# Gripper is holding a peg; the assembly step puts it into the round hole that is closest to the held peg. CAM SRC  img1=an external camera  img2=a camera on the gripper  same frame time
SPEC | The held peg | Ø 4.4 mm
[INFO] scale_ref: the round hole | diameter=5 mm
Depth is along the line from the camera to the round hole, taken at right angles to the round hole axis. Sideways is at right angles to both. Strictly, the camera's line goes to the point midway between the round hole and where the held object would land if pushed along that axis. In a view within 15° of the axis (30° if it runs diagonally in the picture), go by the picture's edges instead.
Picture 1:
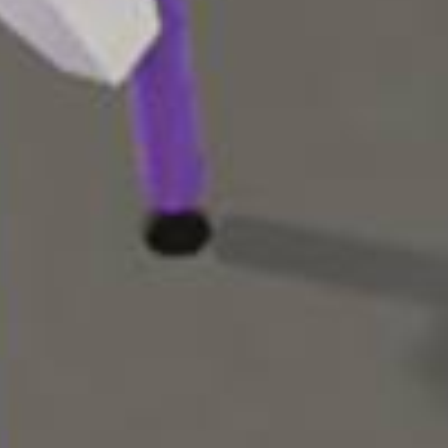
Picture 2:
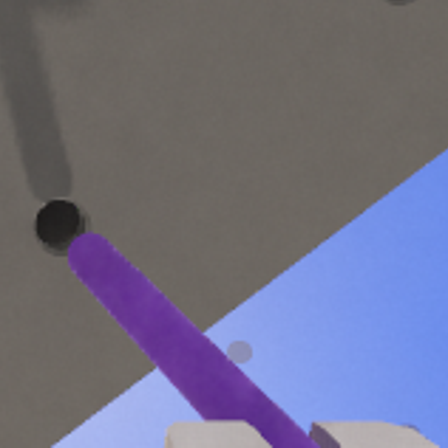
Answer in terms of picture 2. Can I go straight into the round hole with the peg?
Yes. It's lined up and straight, so guide it straight in.
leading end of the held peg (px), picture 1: (174, 188)
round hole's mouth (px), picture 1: (178, 227)
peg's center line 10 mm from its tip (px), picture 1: (163, 107)
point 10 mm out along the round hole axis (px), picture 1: (167, 147)
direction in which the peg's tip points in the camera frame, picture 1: [-0.03, 0.72, 0.69]
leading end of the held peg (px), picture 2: (88, 254)
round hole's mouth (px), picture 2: (62, 227)
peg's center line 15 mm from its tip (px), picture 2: (199, 370)
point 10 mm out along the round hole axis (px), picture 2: (121, 289)
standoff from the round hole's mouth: 0.49 cm
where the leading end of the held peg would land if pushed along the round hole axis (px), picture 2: (61, 226)
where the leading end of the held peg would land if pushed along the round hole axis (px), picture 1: (180, 227)
